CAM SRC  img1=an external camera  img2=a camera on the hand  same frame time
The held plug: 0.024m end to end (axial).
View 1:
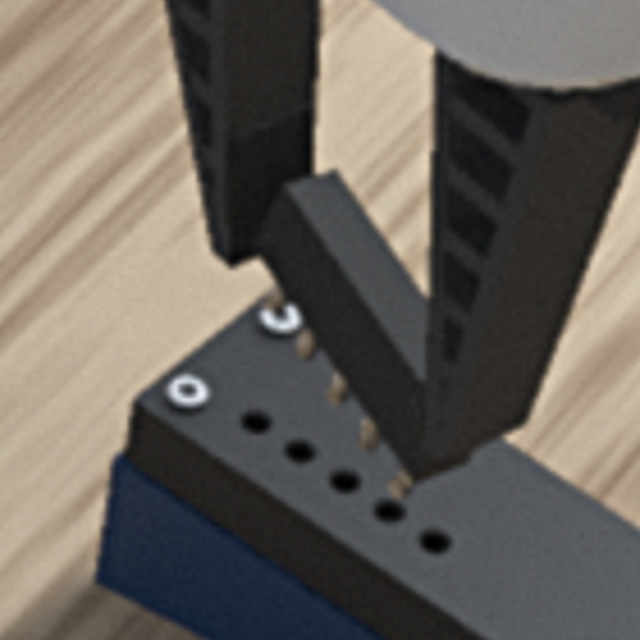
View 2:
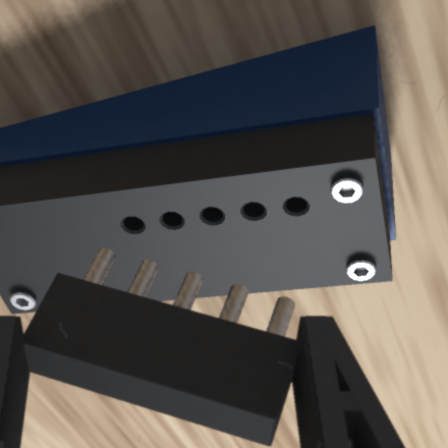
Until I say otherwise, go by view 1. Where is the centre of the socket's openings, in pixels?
[344, 480]
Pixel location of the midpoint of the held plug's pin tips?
[336, 396]
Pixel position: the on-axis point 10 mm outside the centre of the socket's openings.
[354, 431]
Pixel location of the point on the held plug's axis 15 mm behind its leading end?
[370, 333]
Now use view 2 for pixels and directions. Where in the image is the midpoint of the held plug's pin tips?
[194, 277]
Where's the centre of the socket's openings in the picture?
[212, 216]
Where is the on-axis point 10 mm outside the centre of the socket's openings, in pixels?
[207, 254]
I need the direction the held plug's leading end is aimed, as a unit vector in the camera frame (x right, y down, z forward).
[0.34, -0.75, 0.57]
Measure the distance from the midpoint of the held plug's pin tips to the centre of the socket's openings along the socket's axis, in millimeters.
21.1
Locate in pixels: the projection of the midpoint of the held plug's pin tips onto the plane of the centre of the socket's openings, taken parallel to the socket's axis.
[206, 192]
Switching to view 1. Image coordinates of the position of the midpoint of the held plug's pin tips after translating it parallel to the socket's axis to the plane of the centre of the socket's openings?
[315, 501]
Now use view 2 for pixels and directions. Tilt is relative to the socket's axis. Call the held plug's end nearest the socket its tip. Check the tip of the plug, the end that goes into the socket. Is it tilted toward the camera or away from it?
Toward the camera
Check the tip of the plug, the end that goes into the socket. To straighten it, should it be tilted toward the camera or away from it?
Away from it
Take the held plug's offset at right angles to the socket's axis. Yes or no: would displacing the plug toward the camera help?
No
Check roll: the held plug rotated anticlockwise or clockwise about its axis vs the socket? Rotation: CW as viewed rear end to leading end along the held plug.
clockwise
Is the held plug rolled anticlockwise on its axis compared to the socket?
no
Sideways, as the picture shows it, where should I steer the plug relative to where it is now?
Further right
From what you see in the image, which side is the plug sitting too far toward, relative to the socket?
The left
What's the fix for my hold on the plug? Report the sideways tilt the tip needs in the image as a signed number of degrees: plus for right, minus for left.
-12°
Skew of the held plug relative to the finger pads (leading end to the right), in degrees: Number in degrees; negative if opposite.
20
